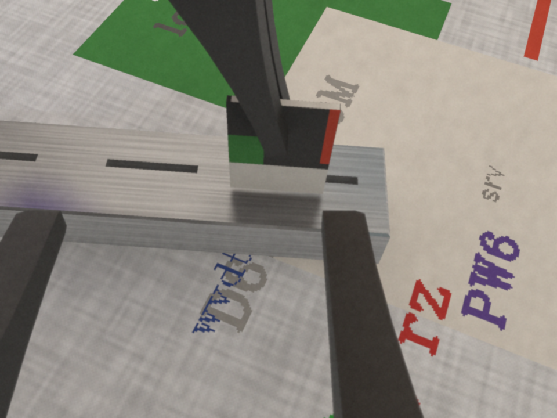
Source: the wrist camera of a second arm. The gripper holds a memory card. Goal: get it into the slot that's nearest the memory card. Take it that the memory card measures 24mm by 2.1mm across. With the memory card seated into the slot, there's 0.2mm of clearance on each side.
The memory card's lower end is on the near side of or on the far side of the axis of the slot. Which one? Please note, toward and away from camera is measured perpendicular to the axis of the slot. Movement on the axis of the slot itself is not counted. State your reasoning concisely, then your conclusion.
Bottom at (276, 187), slot at (312, 177)
Gap along the axis ≈ 1.9 mm
Pushed straight in, it lands at (276, 191)
Its miss has a component of 18.3 px to the near side
Scale that way ≈ 3.06 px/mm
Offset = 18.3 / 3.06 = 6.0 mm
=> Near side
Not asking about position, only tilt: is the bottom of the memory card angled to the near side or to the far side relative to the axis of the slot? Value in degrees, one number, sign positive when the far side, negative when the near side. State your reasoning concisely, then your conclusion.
If it were straight, the memory card would be seen about 35° from end-on
It's seen about 34° from end-on
Its upper end leans 35 - 34 = 1° to the near side, so its bottom points to the far side
=> 1
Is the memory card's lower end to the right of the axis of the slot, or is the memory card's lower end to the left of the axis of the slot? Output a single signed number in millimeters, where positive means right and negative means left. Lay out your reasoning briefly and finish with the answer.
Bottom at (276, 187), slot at (312, 177)
Gap along the axis ≈ 1.9 mm
Pushed straight in, it lands at (276, 191)
Its miss has a component of 34.0 px left
Scale that way ≈ 3.77 px/mm
Offset = 34.0 / 3.77 = 9.0 mm
=> -9.0
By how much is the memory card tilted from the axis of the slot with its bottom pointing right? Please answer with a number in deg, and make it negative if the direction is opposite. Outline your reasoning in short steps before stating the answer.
Bottom at (276, 187)
30 mm back along its center line: (283, 109)
If it were straight, that would be at (282, 106)
The difference has a component of 0.6 px right
At about 4.7 px/mm, that's 0.6 / 4.7 = 0.1 mm
Its upper end leans asin(0.1 / 30) = 0° that way
=> 0
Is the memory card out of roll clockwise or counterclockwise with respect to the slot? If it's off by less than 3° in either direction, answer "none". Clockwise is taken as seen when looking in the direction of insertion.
none
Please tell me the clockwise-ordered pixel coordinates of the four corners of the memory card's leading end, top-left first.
(231, 180), (322, 187), (322, 194), (230, 187)
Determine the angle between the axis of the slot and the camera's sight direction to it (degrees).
37°
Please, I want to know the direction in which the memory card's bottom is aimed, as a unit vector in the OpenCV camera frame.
[-0.05, 0.52, 0.85]
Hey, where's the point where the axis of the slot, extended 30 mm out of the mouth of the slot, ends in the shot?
(325, 97)
